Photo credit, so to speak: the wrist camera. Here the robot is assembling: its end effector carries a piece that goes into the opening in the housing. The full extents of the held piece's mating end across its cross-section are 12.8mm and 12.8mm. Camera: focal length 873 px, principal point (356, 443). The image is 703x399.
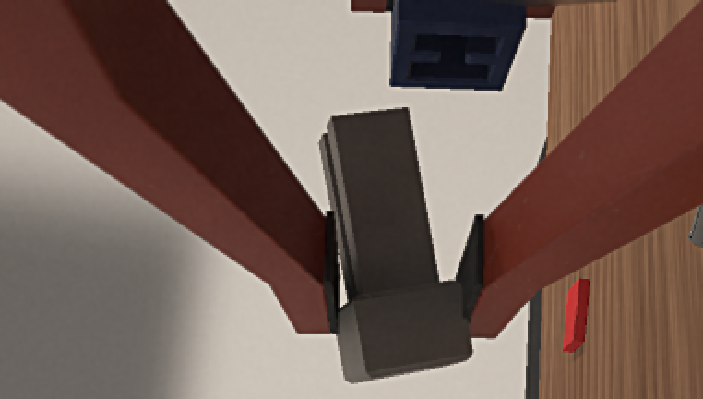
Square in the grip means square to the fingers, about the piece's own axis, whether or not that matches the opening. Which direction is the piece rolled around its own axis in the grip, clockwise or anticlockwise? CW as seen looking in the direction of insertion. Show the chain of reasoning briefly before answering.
Across its leading end, its midline runs from (324, 129) to (398, 120)
Square in the fingers, that would run from (324, 132) to (399, 118)
So it's rolled about 13° clockwise
Answer: Clockwise
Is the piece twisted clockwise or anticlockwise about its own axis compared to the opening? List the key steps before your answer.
Across its leading end, its midline runs from (324, 129) to (398, 120)
Matched to the opening, that would run from (324, 132) to (399, 118)
So it's rolled about 10° clockwise
Answer: Clockwise
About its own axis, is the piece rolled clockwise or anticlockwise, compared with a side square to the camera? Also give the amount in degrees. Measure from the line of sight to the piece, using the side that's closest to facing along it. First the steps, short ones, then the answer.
Across its leading end, its midline runs from (324, 129) to (398, 120)
Square to the camera, that would run from (324, 133) to (399, 117)
So it's rolled about 16° clockwise
Answer: 16 degrees clockwise
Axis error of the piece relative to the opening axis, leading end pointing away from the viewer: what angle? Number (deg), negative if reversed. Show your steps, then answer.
If it were straight, the piece would be seen about 64° from end-on
It's seen about 73° from end-on
Its tail end leans 73 - 64 = 9° away from the viewer, so its leading end points toward the viewer
Answer: -9
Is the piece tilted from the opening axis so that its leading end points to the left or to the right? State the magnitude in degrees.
12 degrees left
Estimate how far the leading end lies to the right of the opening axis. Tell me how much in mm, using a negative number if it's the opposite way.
-15.0
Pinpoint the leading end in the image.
(361, 125)
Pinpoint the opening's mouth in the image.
(453, 59)
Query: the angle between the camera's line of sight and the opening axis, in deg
61
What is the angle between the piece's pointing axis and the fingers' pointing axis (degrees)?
100
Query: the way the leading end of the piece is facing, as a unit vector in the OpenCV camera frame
[-0.18, -0.98, -0.05]
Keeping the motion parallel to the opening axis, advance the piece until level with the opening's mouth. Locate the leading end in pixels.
(363, 58)
